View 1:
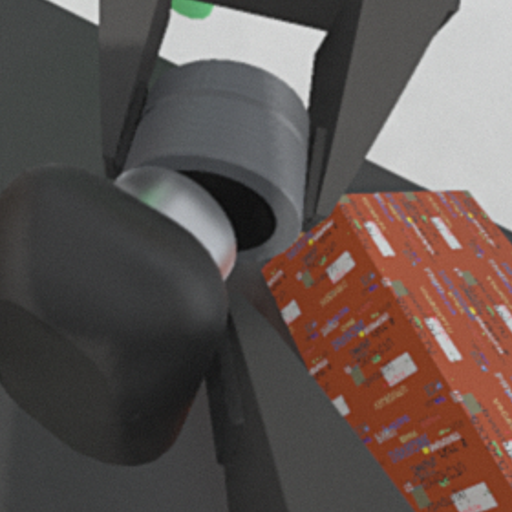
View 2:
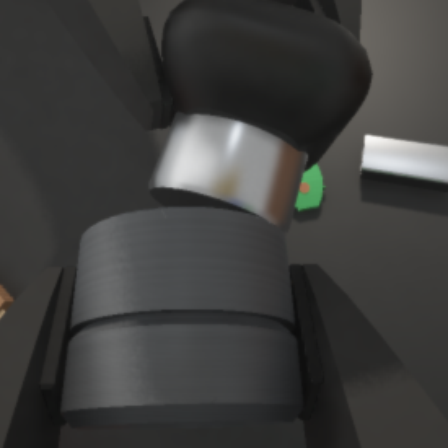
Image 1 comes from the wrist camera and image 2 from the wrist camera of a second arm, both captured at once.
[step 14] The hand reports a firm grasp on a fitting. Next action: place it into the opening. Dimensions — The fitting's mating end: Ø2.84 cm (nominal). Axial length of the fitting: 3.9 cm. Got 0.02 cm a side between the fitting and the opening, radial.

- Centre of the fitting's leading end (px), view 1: (173, 223)
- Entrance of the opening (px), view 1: (205, 214)
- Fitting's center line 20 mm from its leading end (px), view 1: (117, 293)
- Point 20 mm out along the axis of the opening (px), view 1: (186, 304)
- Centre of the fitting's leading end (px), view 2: (215, 215)
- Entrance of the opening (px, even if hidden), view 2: (184, 243)
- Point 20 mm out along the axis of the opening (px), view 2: (184, 148)
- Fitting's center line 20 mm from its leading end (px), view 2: (244, 123)
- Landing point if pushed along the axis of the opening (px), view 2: (216, 240)
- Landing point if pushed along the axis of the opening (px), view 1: (178, 202)

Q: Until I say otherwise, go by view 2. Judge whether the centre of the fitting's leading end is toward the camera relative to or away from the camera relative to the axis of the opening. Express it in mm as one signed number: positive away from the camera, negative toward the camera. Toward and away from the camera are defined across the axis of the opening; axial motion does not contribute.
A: -1

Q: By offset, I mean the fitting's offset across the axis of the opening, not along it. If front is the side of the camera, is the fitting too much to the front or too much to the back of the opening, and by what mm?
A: Too much to the front, 1 mm.

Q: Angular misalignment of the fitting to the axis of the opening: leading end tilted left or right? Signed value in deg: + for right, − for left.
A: -19

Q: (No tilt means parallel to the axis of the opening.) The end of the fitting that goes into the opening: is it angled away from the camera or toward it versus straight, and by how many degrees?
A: Away from the camera, 8°

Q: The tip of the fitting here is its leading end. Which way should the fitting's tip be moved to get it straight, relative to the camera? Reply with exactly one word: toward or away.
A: toward

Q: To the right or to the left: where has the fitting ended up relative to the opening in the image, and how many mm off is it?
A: To the right, 6 mm

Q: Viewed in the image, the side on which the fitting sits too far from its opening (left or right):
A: Right

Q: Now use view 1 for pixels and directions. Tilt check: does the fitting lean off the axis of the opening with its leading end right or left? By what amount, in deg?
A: Right, 19°

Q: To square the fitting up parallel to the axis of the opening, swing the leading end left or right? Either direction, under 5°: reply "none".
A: Left
